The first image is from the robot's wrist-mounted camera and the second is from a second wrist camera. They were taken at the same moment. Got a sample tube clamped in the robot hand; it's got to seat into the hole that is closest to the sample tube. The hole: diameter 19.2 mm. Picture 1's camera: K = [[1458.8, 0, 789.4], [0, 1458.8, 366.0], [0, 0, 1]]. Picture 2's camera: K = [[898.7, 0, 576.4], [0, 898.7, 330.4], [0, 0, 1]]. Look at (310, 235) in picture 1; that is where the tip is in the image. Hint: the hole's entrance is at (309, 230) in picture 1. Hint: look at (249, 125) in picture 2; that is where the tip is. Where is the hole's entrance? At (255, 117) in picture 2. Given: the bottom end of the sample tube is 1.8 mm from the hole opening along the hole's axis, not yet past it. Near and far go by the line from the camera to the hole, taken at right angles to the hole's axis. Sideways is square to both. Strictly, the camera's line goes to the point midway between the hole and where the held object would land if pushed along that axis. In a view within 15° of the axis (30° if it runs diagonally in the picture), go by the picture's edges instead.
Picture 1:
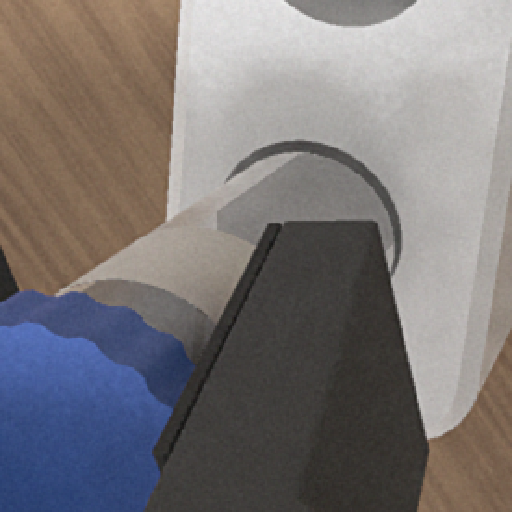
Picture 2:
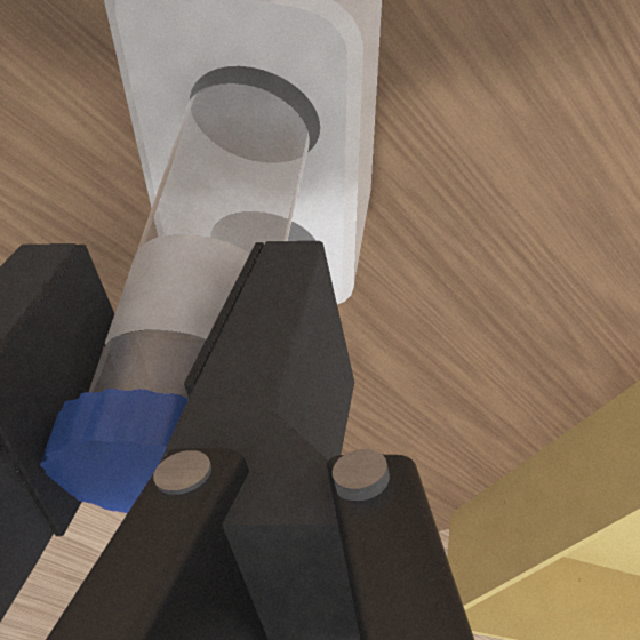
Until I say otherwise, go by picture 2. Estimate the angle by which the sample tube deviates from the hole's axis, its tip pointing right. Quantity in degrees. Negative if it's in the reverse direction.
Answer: -1
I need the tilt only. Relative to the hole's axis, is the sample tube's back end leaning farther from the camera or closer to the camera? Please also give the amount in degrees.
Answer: 1 degree farther
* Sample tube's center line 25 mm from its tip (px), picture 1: (221, 314)
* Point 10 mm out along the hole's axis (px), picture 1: (278, 261)
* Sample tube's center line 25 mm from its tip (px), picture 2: (213, 255)
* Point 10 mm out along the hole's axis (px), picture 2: (242, 163)
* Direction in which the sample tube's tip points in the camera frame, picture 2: [0.00, -0.83, 0.55]
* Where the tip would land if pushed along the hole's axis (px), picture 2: (252, 117)
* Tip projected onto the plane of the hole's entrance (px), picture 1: (315, 230)
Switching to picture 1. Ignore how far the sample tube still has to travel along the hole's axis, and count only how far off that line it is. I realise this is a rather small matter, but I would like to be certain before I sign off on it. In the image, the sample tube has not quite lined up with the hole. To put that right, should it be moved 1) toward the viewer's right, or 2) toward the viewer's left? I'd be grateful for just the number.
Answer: 2
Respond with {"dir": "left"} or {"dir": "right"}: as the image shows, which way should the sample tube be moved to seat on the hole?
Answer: {"dir": "left"}
